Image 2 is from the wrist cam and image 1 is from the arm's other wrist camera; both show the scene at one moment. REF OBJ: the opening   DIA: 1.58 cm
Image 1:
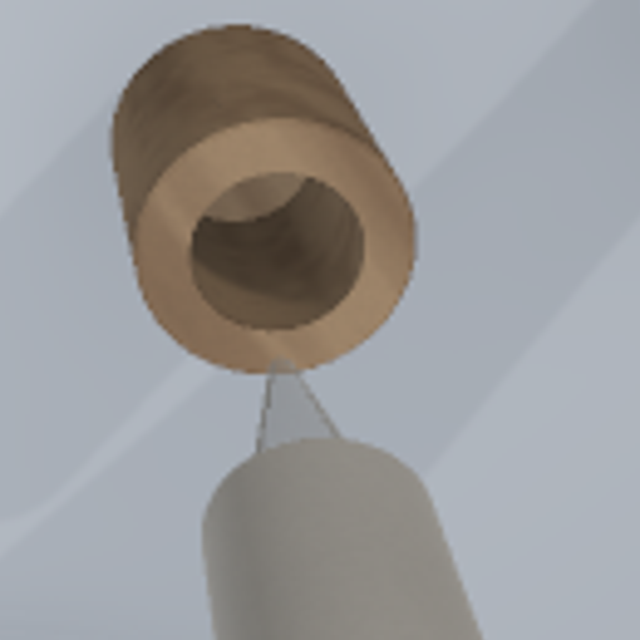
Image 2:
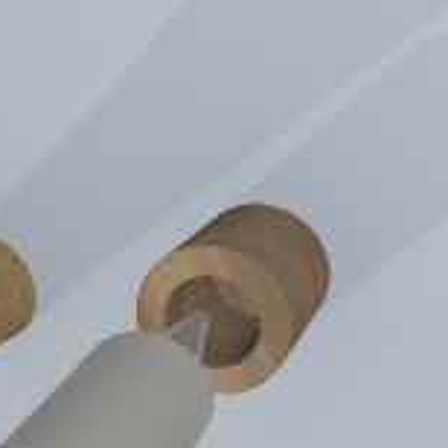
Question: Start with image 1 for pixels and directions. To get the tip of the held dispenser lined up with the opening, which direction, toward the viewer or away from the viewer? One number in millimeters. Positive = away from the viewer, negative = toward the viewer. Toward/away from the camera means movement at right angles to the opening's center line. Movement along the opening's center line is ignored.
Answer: -4.7
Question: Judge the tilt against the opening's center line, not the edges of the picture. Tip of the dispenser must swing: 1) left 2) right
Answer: 1
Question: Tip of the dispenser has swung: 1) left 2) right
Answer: 2
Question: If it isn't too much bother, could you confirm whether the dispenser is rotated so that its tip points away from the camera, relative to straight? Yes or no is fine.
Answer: Yes
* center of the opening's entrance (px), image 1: (278, 253)
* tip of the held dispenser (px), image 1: (281, 368)
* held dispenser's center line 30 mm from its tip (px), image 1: (330, 579)
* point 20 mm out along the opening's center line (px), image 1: (324, 365)
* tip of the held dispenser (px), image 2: (201, 317)
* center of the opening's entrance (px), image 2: (211, 322)
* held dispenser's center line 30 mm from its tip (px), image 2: (131, 412)
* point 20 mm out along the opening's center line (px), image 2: (162, 373)
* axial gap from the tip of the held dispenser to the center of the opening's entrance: 10.8 mm
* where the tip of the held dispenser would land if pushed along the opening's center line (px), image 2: (225, 292)
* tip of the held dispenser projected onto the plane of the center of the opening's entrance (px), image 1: (259, 309)
